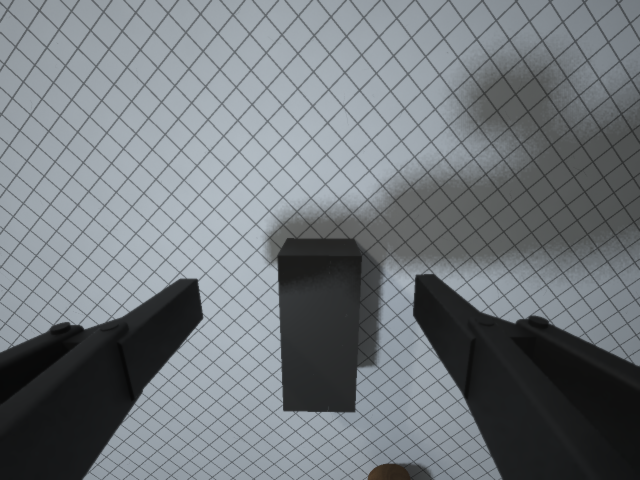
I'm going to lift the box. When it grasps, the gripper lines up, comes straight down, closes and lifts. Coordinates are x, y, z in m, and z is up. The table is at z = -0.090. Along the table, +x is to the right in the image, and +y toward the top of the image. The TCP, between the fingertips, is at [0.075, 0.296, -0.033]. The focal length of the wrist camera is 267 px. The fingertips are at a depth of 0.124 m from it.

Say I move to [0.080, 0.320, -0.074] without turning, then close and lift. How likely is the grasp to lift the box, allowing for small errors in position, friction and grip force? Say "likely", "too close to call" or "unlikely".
too close to call

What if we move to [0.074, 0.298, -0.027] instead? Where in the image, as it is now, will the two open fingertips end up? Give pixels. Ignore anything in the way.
[190, 302] and [415, 299]

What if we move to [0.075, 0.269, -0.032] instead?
[205, 352] and [410, 350]

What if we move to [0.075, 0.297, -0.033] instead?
[200, 297] and [414, 294]

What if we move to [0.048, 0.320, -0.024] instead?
[119, 256] and [358, 251]

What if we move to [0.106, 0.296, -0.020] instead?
[259, 314] and [500, 311]

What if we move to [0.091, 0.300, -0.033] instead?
[233, 292] and [449, 289]
